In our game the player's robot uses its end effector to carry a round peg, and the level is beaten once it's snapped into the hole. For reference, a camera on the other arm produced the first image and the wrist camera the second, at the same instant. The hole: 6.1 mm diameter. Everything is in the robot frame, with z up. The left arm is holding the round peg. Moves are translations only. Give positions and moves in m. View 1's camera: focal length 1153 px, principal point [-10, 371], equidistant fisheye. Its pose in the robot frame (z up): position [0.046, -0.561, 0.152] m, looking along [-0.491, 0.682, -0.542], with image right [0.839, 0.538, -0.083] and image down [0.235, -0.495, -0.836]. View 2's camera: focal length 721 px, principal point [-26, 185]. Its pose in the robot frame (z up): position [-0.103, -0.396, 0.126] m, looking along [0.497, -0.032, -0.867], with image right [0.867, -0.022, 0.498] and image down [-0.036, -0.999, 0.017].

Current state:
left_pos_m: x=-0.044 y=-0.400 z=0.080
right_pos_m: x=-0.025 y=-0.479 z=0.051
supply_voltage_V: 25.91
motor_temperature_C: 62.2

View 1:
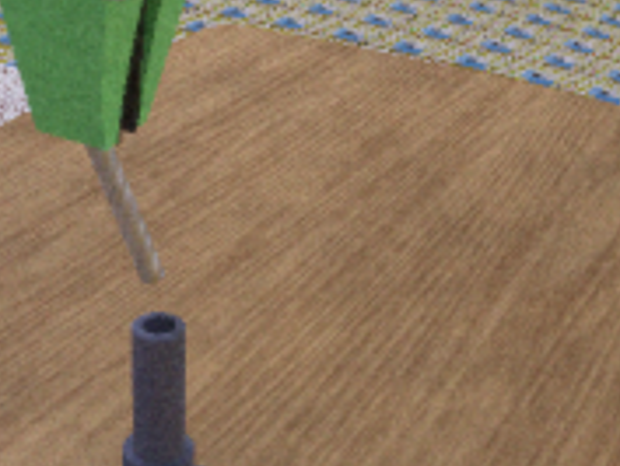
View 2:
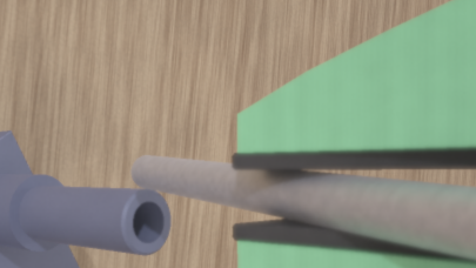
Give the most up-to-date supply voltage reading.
25.91 V
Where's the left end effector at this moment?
x=-0.044 y=-0.400 z=0.080
